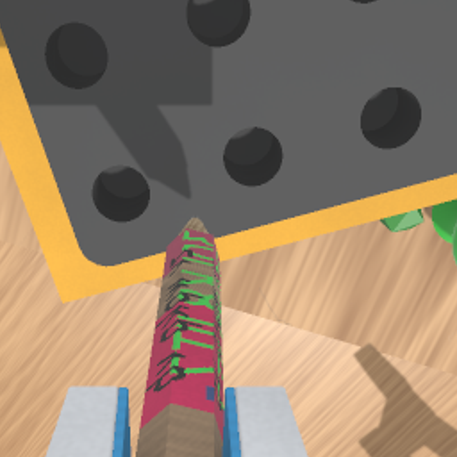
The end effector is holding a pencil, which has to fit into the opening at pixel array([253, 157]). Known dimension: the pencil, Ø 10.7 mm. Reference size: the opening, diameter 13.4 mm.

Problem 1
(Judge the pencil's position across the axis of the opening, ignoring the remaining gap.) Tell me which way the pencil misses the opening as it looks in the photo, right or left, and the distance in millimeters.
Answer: Left, 15.3 millimeters
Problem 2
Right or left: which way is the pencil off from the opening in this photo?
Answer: It's off to the left.
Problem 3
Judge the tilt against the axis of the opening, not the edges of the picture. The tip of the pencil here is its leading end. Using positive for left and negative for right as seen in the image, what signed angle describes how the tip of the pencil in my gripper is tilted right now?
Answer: -2°
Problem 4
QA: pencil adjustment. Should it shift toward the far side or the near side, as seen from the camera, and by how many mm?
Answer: Near side, 8.4 mm
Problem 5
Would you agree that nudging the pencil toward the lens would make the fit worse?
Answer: No
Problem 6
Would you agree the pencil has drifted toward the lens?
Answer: No
